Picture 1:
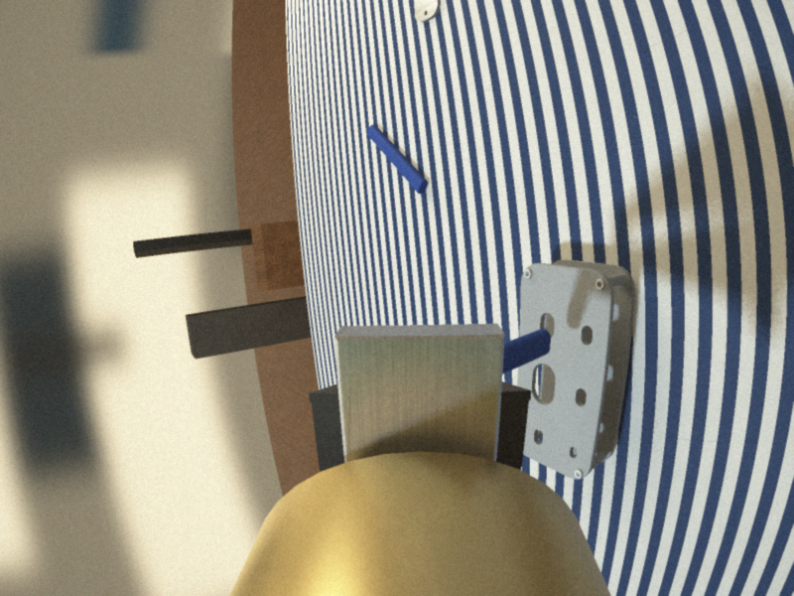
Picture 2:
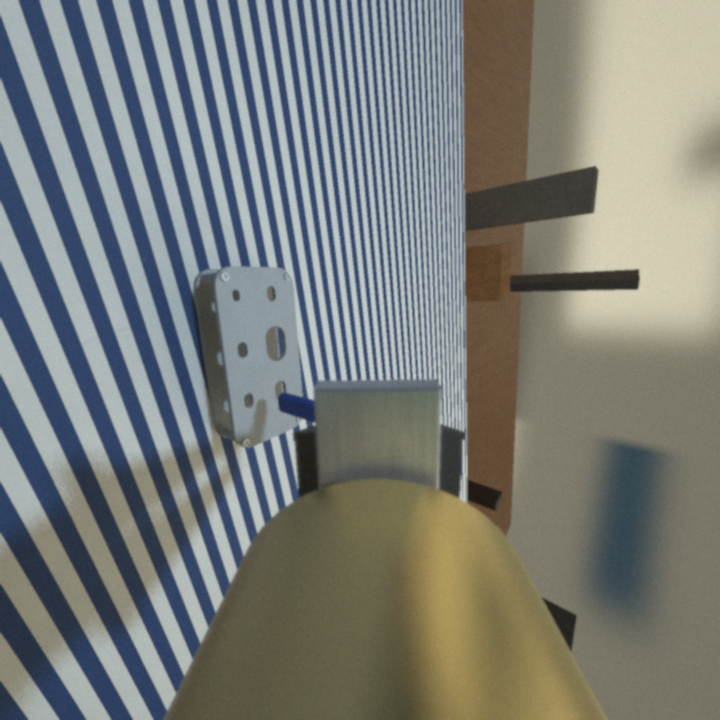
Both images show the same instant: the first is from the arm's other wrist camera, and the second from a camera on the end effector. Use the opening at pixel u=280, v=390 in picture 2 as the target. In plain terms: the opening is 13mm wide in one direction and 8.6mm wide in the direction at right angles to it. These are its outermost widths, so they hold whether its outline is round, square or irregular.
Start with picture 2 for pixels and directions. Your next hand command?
Tilt the grasped insert's back end 2° away from the camera, pivoting on its tip. Move the grasped insert 6.4 mm up in the image and 12.1 mm away from the camera. Then push it straight in.
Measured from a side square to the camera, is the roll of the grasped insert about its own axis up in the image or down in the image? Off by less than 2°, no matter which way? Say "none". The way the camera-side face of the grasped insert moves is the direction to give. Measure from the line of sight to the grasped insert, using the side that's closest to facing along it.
down
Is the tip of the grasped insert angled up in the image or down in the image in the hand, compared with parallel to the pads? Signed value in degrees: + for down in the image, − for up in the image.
2
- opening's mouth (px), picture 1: [547, 325]
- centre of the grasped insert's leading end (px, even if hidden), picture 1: [544, 341]
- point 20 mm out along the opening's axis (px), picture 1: [520, 334]
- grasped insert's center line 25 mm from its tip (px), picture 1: [507, 356]
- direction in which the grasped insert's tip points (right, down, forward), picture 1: [0.81, -0.17, 0.56]
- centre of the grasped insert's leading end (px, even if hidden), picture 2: [283, 402]
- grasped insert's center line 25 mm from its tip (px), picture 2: [311, 410]
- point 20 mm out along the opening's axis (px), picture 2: [301, 396]
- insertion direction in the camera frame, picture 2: [-0.77, -0.11, 0.62]
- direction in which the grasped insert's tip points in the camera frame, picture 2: [-0.75, -0.09, 0.65]
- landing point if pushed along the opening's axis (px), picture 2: [262, 395]
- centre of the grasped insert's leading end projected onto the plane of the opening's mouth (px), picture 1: [570, 332]
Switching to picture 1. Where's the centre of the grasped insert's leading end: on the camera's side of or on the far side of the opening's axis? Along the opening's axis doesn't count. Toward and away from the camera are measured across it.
camera's side
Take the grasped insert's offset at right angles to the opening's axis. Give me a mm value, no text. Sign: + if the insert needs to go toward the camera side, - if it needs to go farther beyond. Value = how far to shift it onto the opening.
-12.1
